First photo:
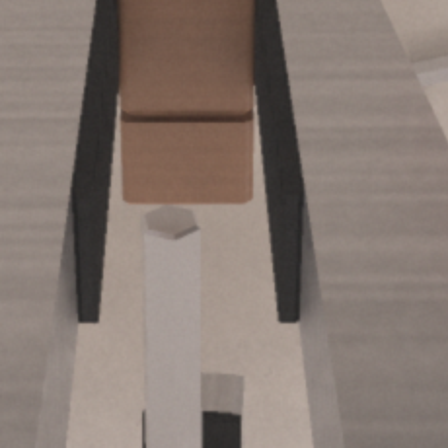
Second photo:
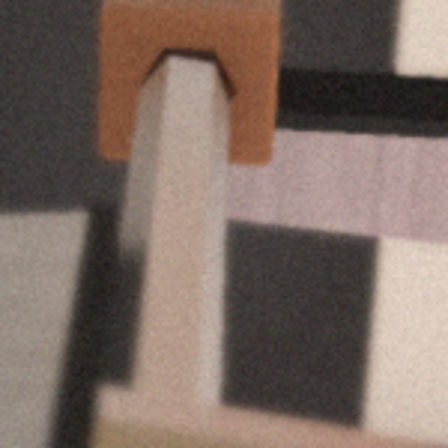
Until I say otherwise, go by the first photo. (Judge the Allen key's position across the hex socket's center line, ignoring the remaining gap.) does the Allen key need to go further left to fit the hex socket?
no
